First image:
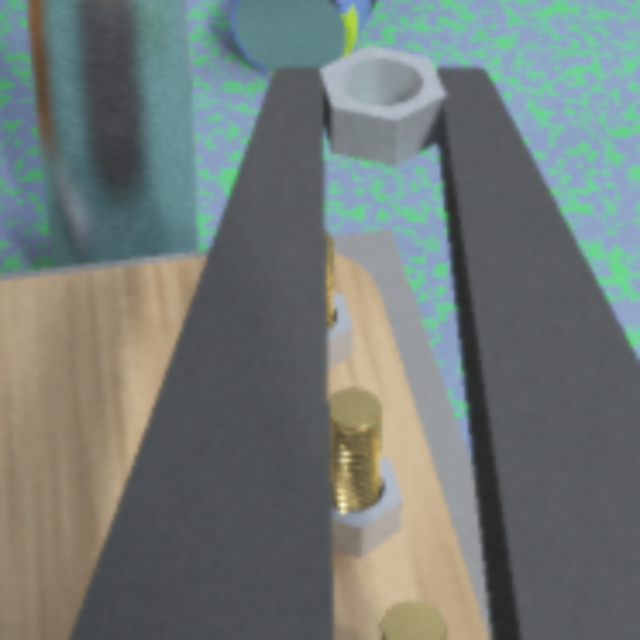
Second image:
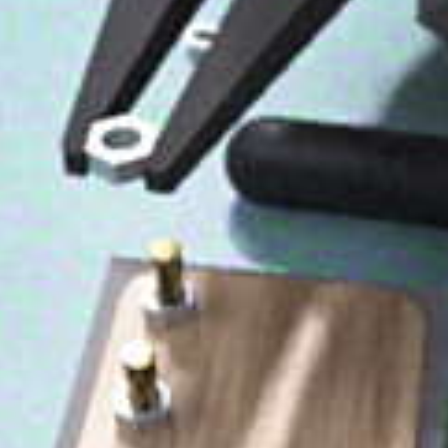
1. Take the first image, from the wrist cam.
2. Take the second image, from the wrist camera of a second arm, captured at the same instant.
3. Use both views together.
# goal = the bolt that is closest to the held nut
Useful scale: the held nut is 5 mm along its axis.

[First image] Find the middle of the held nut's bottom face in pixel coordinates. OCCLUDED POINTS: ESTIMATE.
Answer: [380, 130]
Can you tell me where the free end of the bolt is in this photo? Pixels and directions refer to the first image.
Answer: [353, 407]
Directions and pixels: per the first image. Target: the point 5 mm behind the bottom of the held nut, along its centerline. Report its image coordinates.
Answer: [381, 82]
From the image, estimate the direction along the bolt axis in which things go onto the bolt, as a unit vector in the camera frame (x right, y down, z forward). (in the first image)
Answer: [0.00, 0.84, 0.53]
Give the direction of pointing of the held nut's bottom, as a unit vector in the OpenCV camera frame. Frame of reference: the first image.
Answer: [0.00, 0.84, 0.53]
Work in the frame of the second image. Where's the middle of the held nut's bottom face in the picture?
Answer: [123, 164]
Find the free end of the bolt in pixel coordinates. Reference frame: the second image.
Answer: [138, 353]
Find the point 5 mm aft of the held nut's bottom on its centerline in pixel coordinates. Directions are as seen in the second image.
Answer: [121, 139]
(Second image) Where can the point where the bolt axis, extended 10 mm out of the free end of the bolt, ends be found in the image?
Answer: [134, 313]
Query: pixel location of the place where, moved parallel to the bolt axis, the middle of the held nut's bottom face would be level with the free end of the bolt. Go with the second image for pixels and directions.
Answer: [139, 333]
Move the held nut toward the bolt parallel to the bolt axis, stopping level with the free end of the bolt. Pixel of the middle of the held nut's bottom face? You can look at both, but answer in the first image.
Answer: [370, 439]
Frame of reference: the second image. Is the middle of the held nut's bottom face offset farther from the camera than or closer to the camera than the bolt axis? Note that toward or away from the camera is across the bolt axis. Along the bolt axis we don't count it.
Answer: Farther
